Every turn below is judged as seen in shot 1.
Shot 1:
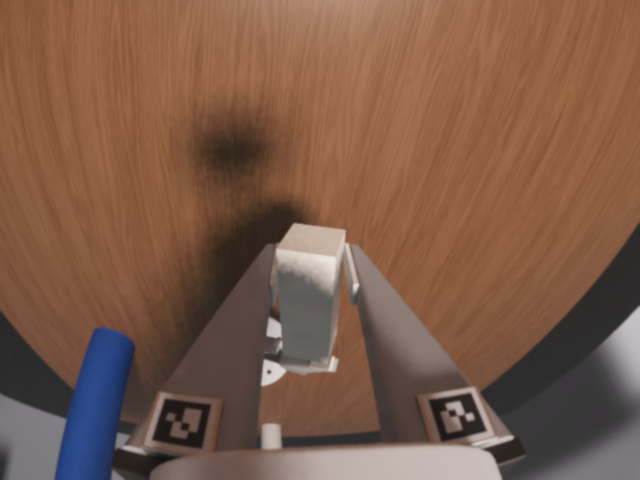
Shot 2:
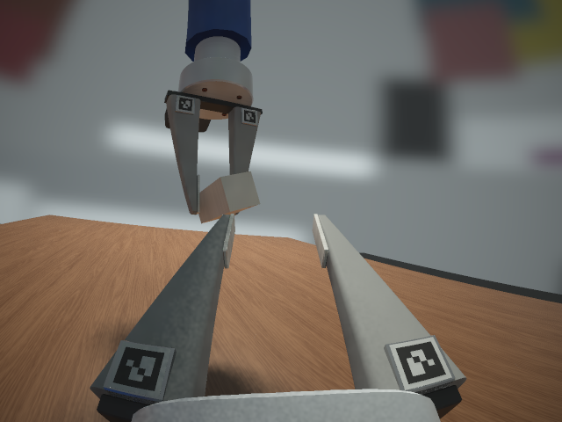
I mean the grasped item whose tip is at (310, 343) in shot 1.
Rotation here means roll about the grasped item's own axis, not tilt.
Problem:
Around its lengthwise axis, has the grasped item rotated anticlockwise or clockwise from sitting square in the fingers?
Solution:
clockwise
